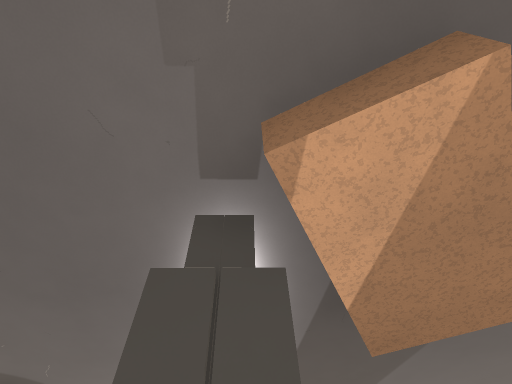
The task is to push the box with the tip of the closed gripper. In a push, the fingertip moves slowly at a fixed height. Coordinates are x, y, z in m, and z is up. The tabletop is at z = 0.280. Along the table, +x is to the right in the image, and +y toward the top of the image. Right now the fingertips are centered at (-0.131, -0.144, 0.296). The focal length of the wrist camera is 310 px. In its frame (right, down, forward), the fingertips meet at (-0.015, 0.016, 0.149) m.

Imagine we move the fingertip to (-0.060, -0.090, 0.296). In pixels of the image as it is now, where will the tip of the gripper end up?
(400, 117)

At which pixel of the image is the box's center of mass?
(403, 235)

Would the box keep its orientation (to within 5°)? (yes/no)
no
